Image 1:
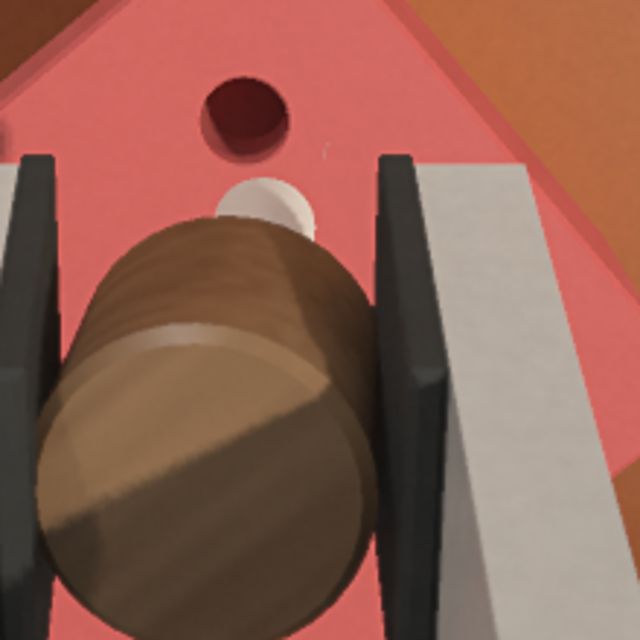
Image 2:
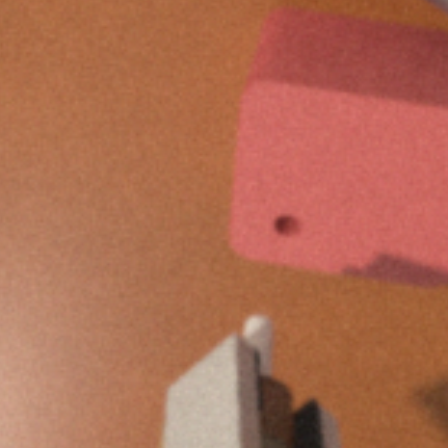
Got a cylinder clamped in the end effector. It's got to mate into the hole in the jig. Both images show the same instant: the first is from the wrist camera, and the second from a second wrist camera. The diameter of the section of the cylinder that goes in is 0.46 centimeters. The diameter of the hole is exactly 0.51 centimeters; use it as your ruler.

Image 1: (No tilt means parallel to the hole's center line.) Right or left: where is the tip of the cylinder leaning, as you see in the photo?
right
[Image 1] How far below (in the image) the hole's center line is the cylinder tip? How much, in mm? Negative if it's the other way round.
-0.1
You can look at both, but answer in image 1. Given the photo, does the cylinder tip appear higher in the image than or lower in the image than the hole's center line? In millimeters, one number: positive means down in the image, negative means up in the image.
-0.1
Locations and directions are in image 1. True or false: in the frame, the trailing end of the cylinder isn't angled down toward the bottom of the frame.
False
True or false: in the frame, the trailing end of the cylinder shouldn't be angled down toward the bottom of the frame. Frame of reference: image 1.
True
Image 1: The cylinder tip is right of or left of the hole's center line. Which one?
Right
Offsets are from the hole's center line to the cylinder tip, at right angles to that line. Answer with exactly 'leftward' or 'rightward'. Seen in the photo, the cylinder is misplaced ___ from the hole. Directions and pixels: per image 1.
rightward
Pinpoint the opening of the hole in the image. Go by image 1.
(243, 121)
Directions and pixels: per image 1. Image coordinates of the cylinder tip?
(264, 226)
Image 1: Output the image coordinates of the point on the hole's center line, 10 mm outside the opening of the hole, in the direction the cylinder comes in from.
(239, 155)
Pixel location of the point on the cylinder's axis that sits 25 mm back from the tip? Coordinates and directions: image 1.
(208, 457)
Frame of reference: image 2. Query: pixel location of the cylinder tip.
(259, 326)
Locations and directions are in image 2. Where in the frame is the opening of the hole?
(287, 226)
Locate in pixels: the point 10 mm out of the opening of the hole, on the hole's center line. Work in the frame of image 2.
(280, 262)
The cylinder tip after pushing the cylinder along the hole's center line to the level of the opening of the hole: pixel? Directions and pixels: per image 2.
(281, 221)
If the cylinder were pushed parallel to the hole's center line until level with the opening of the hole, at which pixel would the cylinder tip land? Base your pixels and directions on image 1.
(271, 120)
